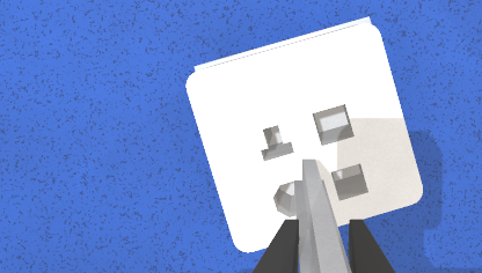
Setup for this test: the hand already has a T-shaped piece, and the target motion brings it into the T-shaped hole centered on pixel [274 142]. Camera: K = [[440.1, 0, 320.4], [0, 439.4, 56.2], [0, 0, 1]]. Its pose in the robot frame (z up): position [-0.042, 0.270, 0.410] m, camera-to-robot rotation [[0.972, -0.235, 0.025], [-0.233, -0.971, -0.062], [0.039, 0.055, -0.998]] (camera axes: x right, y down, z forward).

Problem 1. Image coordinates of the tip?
(308,173)
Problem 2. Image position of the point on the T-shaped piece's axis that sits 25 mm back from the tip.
(313,198)
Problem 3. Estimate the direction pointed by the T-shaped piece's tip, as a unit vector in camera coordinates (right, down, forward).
[-0.08, 0.00, 1.00]
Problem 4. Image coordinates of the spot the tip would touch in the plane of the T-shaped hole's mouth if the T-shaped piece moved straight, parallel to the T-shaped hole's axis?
(308,164)
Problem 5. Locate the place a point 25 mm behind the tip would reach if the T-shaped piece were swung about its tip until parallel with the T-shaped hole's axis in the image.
(310,203)
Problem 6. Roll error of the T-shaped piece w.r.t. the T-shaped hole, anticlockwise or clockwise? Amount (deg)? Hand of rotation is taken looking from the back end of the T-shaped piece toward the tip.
16° clockwise
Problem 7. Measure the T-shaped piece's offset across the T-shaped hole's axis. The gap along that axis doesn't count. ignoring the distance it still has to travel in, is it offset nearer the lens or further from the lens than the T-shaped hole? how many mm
further from the lens, 6.6 mm
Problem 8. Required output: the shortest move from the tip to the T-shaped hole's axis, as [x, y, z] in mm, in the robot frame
[-9.5, 10.3, 0.0]
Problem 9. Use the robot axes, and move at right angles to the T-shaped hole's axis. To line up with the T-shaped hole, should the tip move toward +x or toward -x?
-x
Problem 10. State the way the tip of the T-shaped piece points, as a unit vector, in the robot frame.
[-0.05, -0.04, -1.00]
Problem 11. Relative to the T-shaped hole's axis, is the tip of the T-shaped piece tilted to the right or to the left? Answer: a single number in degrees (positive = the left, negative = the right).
2
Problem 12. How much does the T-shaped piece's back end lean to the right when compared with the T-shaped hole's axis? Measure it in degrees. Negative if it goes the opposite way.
2
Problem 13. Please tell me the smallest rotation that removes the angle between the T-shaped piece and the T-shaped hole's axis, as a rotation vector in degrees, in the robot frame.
[2, -3, 0]
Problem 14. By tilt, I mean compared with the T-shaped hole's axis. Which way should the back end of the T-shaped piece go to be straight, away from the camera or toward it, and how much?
Away from the camera, 3 degrees.
